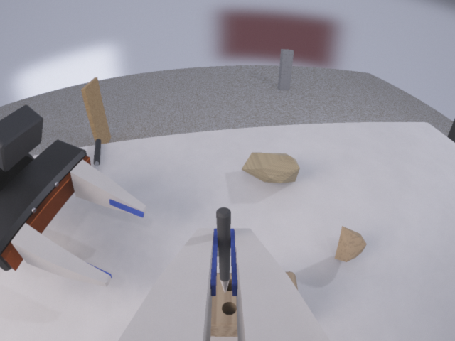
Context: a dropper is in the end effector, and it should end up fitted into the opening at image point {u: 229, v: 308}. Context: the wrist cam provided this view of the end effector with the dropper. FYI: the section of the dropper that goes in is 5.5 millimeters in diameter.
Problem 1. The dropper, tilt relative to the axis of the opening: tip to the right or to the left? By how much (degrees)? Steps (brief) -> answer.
Tip at (225, 291)
50 mm back along its center line: (224, 248)
If it were straight, that would be at (225, 248)
The difference has a component of 0.8 px to the left
At about 2.23 px/mm, that's 0.8 / 2.23 = 0.4 mm
Its rear end leans asin(0.4 / 50) = 0° that way
Answer: 0°

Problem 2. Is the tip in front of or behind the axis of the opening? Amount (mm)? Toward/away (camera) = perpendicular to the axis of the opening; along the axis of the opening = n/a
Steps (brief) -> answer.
Tip at (225, 291), opening at (229, 308)
Gap along the axis ≈ 12.6 mm
Pushed straight in, it lands at (225, 299)
Its miss has a component of 9.1 px away from the viewer
Scale that way ≈ 1.37 px/mm
Offset = 9.1 / 1.37 = 6.6 mm
Answer: Behind, 6.6 mm

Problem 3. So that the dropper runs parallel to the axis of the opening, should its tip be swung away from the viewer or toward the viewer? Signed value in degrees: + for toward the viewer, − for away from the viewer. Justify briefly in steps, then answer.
Tip at (225, 291)
50 mm back along its center line: (224, 248)
If it were straight, that would be at (225, 248)
The difference has a component of 0.0 px away from the viewer
At about 1.81 px/mm, that's 0.0 / 1.81 = 0.0 mm
Its rear end leans asin(0.0 / 50) = 0° that way
Answer: 0

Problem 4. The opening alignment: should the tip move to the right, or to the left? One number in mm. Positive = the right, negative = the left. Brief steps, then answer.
Tip at (225, 291), opening at (229, 308)
Gap along the axis ≈ 12.6 mm
Pushed straight in, it lands at (225, 299)
Its miss has a component of 4.1 px to the left
Scale that way ≈ 1.54 px/mm
Offset = 4.1 / 1.54 = 2.7 mm
Answer: +2.7

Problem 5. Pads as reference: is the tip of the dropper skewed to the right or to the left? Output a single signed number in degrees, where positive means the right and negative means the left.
+1

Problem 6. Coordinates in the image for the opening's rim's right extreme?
(236, 308)

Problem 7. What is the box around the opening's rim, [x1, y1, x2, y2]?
[221, 301, 236, 315]

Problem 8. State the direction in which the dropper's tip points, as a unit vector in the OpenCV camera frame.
[0.00, 0.80, 0.61]

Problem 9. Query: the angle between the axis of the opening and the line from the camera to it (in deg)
20°
